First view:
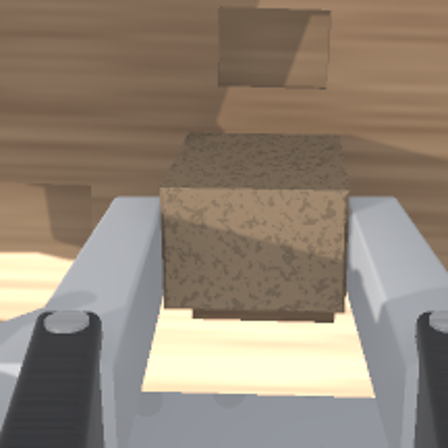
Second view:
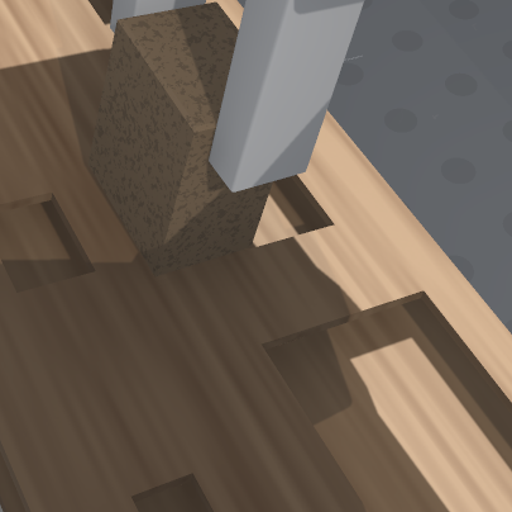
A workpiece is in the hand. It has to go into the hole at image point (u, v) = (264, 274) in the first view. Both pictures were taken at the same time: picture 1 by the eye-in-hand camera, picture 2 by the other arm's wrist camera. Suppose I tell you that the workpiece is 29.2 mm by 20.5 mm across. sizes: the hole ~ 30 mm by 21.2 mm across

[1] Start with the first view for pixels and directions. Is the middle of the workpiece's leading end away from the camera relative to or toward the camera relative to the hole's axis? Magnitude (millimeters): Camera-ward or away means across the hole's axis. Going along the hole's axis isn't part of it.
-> 19.7 mm toward
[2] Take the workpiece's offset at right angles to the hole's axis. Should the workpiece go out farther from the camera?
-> Yes
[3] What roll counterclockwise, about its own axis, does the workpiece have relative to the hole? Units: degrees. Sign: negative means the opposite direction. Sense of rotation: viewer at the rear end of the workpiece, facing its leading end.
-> 2
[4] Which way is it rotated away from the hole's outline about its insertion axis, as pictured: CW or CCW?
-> CCW
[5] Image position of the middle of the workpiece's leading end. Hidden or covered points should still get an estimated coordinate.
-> x=263, y=183
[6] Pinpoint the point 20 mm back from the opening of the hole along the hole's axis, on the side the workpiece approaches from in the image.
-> x=266, y=315
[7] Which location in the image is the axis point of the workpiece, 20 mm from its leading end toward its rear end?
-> x=259, y=216
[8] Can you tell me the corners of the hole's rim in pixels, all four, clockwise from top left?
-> x=192, y=223, x=340, y=227, x=334, y=323, x=191, y=319
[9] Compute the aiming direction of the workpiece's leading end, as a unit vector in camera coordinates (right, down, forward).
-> [0.06, -0.32, 0.95]
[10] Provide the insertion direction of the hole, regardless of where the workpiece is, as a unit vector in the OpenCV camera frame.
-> [0.00, -0.31, 0.95]
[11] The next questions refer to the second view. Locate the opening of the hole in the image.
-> x=252, y=185
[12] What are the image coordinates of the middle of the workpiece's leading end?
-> x=167, y=207
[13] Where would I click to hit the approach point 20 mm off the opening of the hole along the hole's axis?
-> x=272, y=109
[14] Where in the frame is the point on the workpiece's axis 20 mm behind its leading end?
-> x=187, y=132
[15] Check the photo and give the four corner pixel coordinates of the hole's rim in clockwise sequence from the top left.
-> x=172, y=147, x=261, y=127, x=334, y=224, x=242, y=250
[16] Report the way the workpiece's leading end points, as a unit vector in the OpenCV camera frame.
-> [-0.23, 0.76, 0.61]
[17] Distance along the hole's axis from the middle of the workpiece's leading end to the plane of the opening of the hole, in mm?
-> 1.0 mm
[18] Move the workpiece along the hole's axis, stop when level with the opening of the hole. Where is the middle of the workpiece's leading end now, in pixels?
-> x=166, y=210
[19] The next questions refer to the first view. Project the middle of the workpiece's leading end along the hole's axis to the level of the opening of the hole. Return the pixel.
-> x=263, y=182
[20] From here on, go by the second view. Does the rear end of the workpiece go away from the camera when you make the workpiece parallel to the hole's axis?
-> Yes
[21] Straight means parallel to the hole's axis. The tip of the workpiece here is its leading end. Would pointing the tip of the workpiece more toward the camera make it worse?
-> No
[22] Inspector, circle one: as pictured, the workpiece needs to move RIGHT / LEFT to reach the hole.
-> Right
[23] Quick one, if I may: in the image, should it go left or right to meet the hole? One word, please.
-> right
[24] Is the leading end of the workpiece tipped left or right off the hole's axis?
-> Left
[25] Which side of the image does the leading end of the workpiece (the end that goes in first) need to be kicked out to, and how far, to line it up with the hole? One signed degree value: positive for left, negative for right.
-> -2°
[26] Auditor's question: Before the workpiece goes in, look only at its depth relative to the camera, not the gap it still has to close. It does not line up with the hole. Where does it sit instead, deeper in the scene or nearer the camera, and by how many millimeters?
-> Nearer the camera, 12.6 mm
